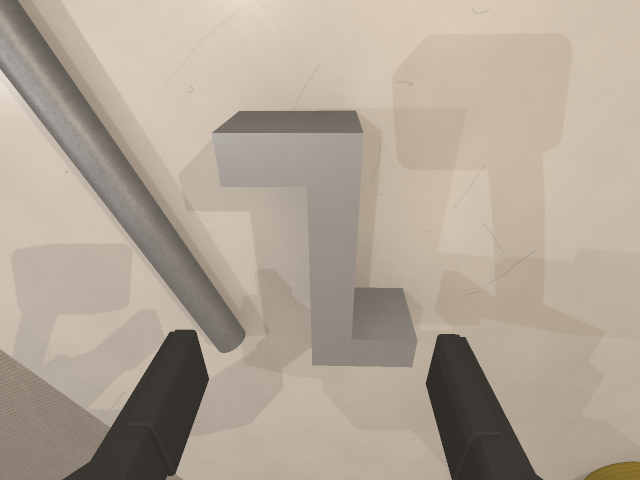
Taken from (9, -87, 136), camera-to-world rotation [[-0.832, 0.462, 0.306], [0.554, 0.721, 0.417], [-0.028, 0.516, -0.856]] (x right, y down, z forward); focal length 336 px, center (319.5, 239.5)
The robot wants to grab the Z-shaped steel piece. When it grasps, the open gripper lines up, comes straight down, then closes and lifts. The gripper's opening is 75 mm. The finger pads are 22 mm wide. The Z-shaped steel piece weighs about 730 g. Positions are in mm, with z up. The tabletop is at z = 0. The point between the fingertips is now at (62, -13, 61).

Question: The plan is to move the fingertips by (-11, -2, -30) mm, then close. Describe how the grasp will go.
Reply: It's held firmly, and lifts cleanly.
